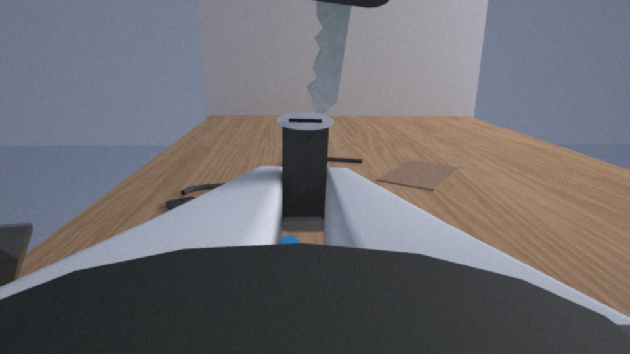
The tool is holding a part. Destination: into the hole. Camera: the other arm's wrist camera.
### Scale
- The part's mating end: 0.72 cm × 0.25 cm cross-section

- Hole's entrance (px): (305, 120)
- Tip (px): (318, 111)
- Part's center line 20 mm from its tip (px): (331, 18)
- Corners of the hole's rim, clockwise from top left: (288, 118), (321, 119), (322, 123), (288, 122)
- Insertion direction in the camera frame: [-0.03, 0.90, 0.43]
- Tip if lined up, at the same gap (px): (305, 111)
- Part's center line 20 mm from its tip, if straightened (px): (322, 18)
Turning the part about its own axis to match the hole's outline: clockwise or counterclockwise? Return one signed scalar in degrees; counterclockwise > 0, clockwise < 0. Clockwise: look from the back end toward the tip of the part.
-2
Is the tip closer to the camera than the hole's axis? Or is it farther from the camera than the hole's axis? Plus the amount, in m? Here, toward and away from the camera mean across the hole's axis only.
Farther, 0.0002 m
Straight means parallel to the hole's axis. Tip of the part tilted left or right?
Left
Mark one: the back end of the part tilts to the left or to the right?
right
